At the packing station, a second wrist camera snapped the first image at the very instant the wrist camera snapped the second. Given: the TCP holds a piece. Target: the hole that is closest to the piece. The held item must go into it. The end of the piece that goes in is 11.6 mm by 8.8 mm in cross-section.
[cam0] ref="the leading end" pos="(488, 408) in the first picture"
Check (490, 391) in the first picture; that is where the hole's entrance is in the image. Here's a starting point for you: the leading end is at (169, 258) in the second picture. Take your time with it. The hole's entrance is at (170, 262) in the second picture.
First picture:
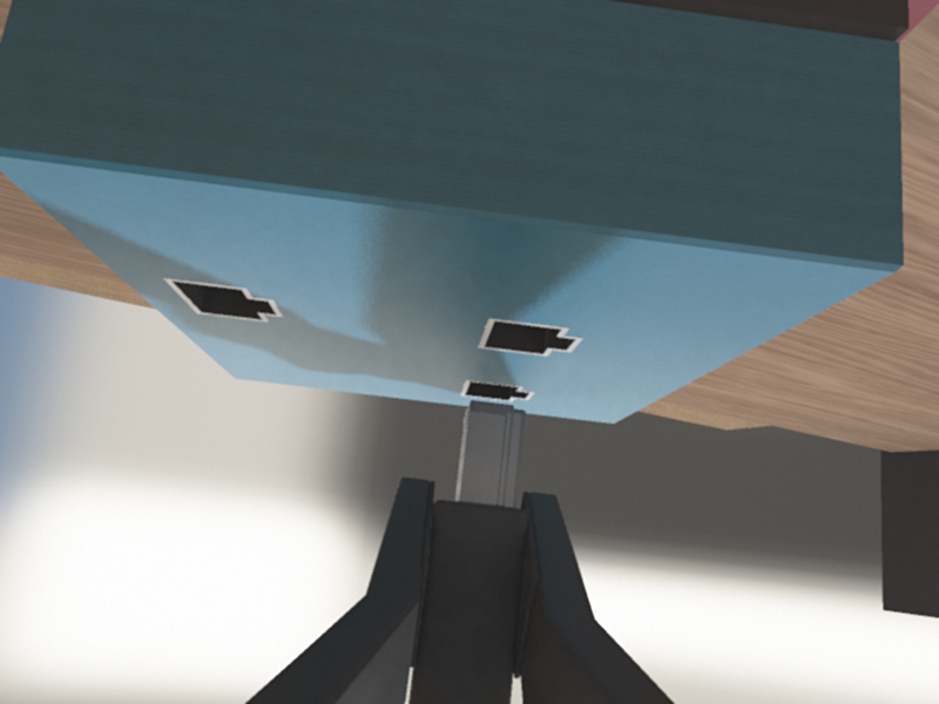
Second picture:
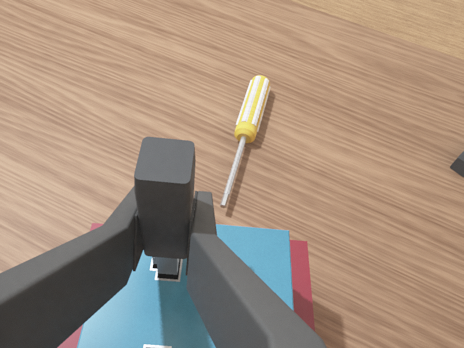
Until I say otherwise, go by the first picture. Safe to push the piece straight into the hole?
Yes. It's lined up and straight, so guide it straight in.
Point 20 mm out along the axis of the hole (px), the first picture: (477, 521)
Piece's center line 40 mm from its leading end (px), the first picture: (459, 681)
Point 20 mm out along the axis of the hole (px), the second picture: (168, 235)
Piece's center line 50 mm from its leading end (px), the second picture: (166, 170)
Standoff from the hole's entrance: 2.6 mm
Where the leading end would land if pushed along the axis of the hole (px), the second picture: (170, 261)
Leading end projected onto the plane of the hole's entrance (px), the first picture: (490, 391)
